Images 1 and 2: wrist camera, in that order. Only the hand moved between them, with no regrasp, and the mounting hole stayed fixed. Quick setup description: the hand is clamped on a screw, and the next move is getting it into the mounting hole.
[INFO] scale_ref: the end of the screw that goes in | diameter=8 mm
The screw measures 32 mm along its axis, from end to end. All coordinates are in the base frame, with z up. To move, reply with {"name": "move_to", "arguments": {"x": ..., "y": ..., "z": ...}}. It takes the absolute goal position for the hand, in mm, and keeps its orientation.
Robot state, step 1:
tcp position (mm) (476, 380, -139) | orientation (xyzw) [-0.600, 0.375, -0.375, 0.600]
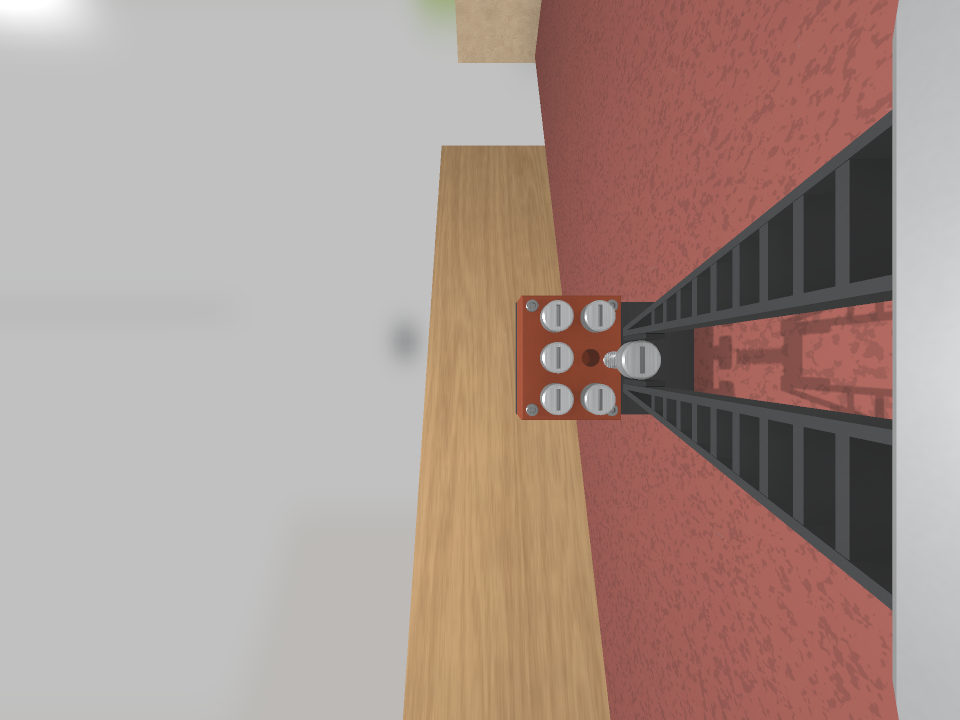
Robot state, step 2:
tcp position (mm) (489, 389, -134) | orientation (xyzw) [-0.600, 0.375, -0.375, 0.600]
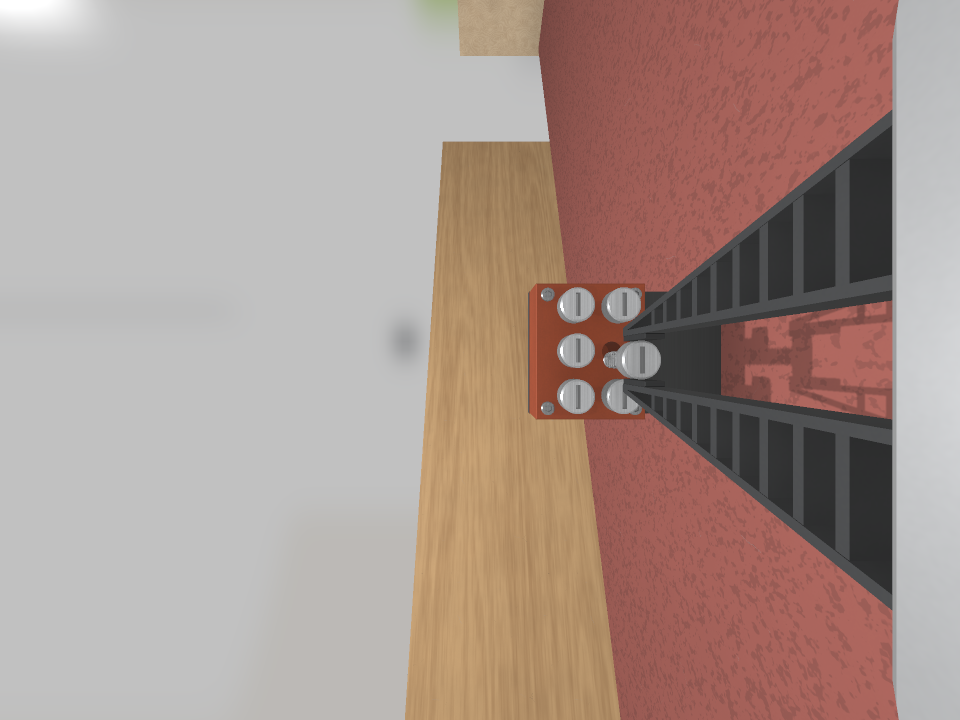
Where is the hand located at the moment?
(489, 389, -134)
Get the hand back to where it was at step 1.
{"name": "move_to", "arguments": {"x": 476, "y": 380, "z": -139}}
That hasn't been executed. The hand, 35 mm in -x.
{"name": "move_to", "arguments": {"x": 454, "y": 389, "z": -134}}
